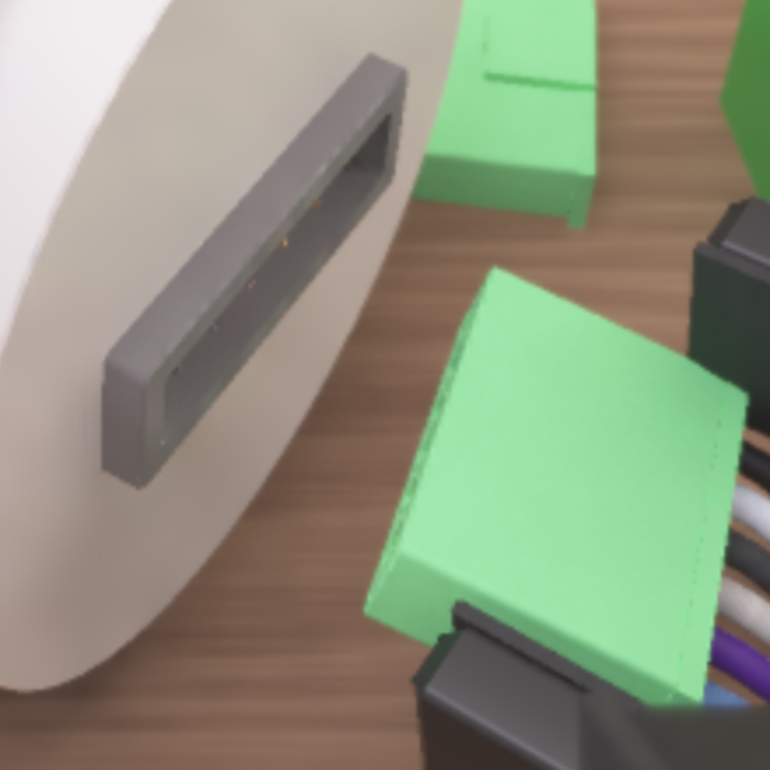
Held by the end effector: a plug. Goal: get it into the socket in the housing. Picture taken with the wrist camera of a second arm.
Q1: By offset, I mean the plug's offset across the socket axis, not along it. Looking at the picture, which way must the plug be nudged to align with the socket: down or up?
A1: Up
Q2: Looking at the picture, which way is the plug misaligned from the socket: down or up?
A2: Down
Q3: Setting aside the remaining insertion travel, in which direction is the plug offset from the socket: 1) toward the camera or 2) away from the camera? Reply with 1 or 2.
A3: 1
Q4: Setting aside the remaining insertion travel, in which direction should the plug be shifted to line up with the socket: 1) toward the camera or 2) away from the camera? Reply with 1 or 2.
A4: 2
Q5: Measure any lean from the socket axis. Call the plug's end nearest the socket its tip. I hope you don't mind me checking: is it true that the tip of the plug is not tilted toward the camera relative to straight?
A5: No
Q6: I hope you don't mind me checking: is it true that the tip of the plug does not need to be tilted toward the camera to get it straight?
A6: Yes
